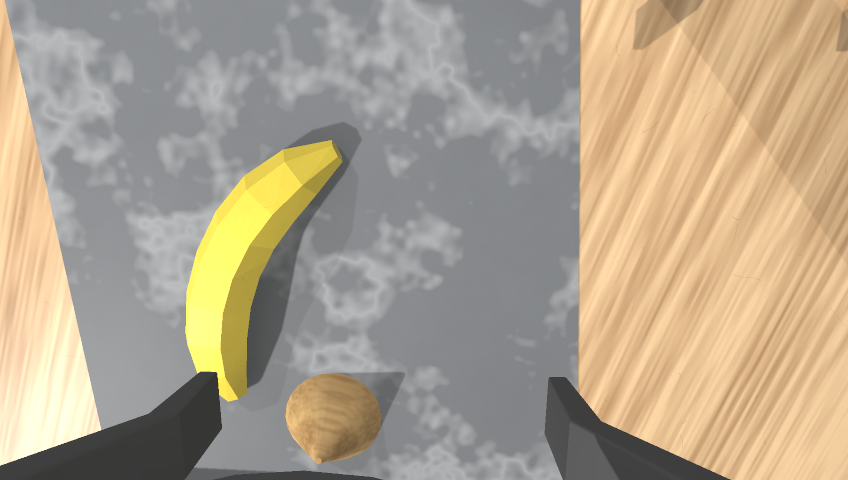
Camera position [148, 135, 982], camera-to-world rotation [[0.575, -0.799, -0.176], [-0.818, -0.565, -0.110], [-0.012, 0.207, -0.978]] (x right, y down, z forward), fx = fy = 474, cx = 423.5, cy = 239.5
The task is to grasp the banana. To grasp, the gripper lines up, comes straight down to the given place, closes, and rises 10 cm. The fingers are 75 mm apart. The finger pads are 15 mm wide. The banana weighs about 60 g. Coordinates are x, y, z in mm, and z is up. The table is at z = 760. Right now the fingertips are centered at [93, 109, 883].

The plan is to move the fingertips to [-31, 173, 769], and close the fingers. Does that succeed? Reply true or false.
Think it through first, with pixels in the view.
Open fingertips: [84, 393] and [235, 396]
Their height above the table: 9 mm
Way in: a finger hits the banana at [229, 389].
Answer: false

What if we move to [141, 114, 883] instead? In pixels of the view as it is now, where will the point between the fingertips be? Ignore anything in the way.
[491, 226]

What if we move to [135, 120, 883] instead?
[451, 231]

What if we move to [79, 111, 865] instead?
[355, 400]

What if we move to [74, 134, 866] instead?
[271, 370]

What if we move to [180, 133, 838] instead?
[501, 47]
